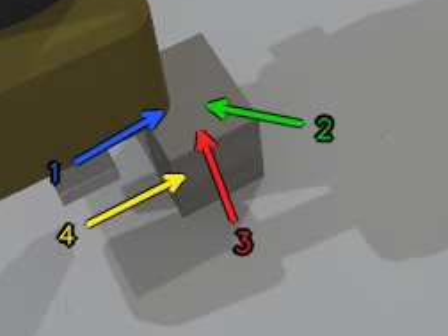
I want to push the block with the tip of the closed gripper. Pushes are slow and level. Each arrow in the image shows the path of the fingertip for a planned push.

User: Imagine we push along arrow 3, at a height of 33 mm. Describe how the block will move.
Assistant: It slides along with almost no turn.
